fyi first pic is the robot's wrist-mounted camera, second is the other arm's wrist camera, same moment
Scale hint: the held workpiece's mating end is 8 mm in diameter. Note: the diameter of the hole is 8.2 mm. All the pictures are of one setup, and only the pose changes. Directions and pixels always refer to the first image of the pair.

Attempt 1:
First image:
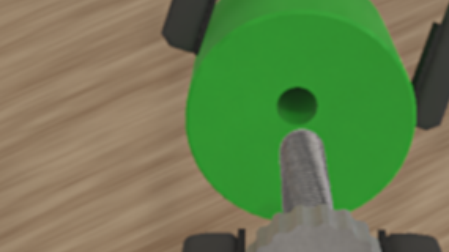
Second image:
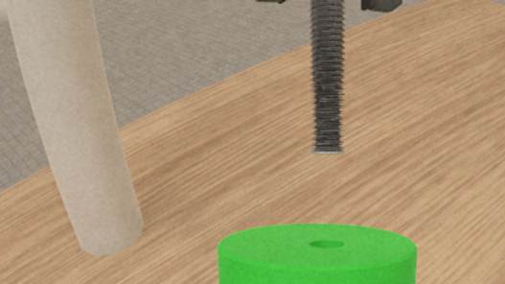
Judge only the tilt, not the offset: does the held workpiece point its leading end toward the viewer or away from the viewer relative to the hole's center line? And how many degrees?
0°
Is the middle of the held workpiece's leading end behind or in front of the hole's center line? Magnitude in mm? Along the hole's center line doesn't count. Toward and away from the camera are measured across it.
0.0 mm
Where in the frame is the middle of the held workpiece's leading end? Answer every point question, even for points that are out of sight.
(301, 148)
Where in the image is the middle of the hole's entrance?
(297, 106)
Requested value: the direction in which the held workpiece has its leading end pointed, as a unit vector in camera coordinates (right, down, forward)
[-0.01, -0.44, 0.90]
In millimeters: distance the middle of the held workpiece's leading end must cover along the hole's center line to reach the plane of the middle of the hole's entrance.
20.6 mm

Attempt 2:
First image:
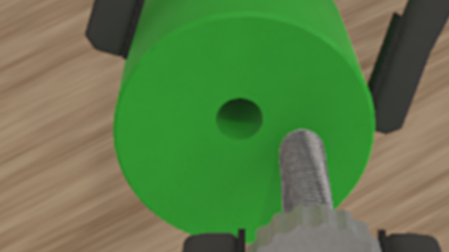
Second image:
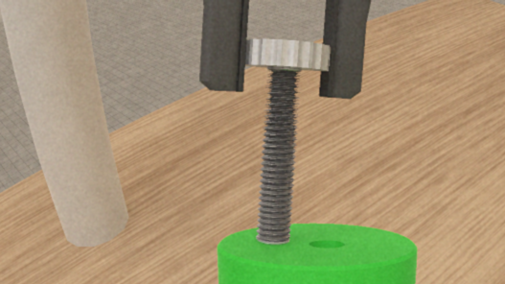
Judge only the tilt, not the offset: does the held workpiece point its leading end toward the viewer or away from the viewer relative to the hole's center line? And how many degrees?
5° away
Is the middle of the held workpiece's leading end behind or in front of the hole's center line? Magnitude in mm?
7.2 mm behind
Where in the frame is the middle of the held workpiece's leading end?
(301, 148)
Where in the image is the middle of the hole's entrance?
(239, 119)
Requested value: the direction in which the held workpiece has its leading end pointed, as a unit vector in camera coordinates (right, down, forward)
[-0.01, -0.44, 0.90]
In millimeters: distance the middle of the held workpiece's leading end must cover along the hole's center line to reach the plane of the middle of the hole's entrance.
0.5 mm
